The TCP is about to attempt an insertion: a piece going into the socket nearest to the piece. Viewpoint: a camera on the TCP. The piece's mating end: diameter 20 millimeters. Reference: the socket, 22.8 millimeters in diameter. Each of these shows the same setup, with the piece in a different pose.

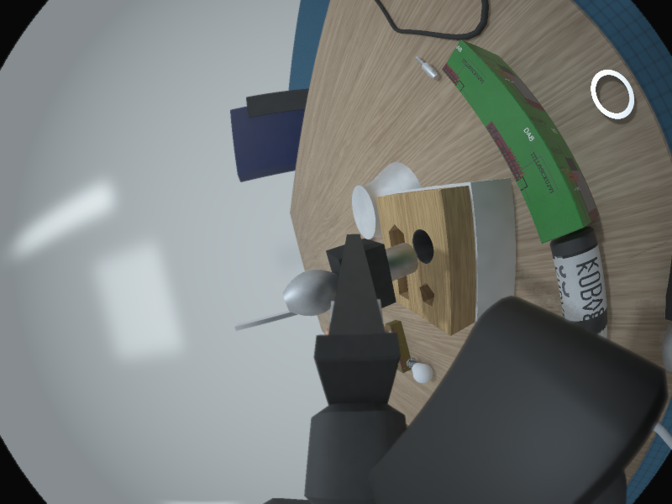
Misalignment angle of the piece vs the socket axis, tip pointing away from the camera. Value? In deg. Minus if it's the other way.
-2
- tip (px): (409, 257)
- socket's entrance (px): (422, 246)
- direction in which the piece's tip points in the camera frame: [0.93, -0.31, 0.22]
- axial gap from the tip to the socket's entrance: 16 mm

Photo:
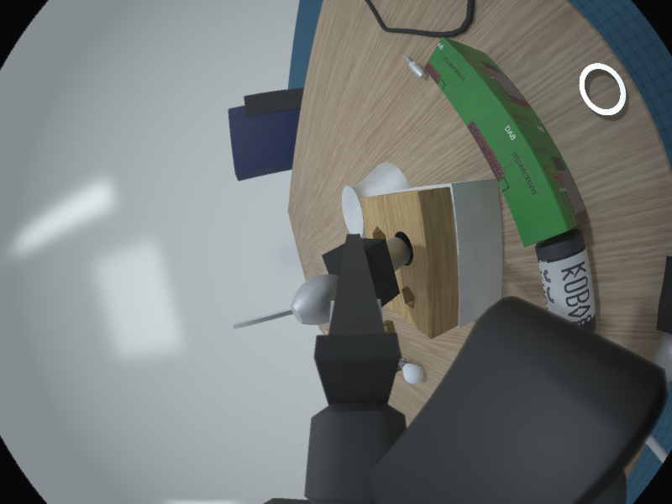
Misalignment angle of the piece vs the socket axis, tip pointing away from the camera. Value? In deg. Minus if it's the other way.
14
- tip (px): (399, 250)
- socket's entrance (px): (402, 248)
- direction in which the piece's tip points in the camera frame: [0.77, -0.42, 0.48]
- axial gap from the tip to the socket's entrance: 3 mm

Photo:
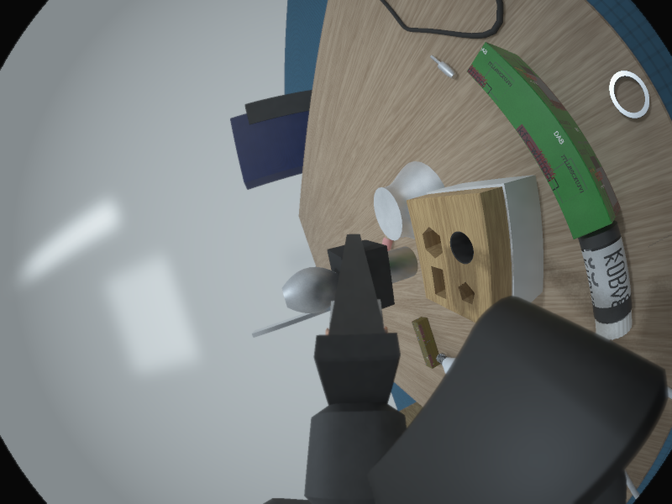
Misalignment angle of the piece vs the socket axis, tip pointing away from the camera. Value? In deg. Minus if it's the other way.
3
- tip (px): (409, 261)
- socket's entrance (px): (461, 247)
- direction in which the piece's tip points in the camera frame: [0.94, -0.24, 0.26]
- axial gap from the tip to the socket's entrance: 41 mm

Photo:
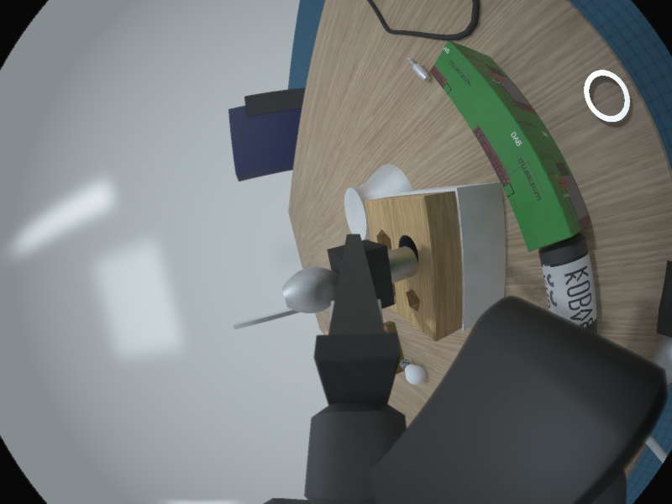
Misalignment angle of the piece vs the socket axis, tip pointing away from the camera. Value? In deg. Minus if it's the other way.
0
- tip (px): (409, 261)
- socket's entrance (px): (408, 252)
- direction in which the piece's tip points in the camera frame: [0.94, -0.24, 0.26]
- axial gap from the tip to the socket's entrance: 5 mm

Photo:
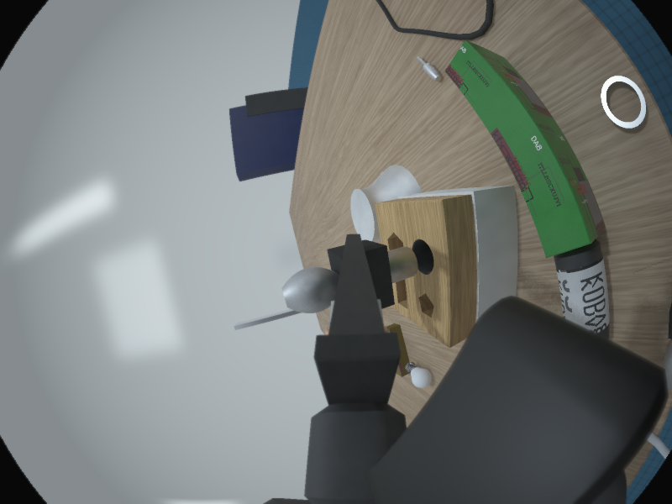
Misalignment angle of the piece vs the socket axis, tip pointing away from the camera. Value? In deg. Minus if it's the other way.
0
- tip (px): (409, 261)
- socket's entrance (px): (422, 257)
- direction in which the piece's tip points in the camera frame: [0.94, -0.24, 0.26]
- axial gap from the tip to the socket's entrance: 11 mm

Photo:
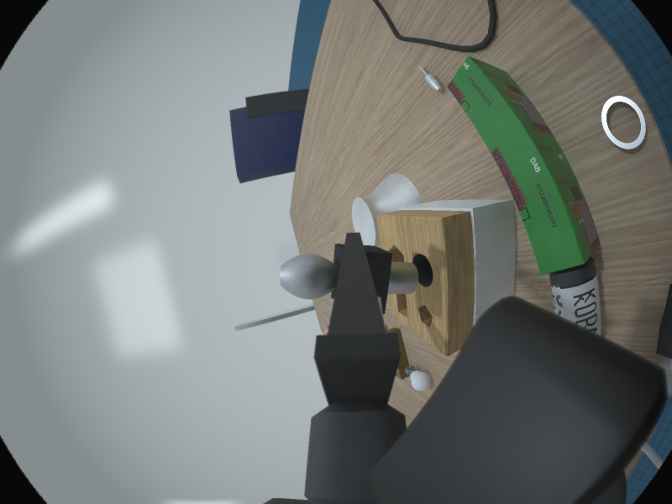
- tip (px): (410, 278)
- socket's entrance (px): (422, 270)
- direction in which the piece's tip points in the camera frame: [0.98, 0.04, 0.21]
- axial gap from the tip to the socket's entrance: 14 mm
